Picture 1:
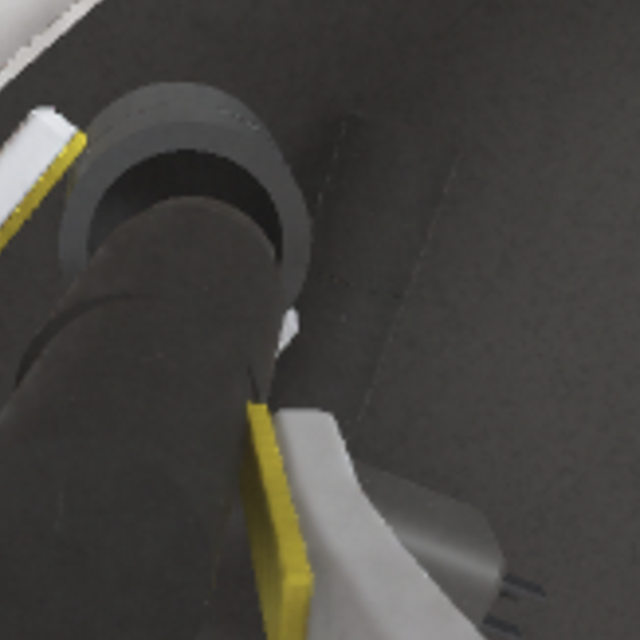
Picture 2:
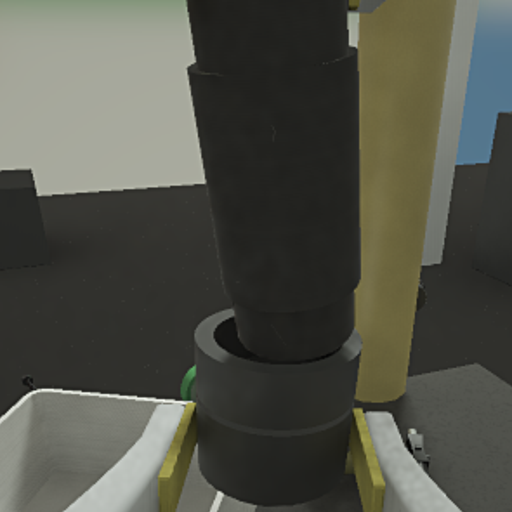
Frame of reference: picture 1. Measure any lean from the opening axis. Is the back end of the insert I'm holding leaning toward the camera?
Yes.
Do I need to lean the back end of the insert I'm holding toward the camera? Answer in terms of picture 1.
No.
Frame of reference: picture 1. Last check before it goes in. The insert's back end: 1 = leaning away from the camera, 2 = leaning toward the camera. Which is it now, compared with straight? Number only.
2
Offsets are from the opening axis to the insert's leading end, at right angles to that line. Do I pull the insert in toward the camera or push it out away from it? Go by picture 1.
Pull it in toward the camera, 4.2 mm.
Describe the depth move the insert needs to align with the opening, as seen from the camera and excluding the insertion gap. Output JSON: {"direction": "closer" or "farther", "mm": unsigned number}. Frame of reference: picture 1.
{"direction": "closer", "mm": 4.2}
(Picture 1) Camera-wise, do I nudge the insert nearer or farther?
nearer
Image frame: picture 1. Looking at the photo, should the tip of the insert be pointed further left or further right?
It should be pointed further left.
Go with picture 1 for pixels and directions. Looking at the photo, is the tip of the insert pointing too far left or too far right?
It's pointing too far right.
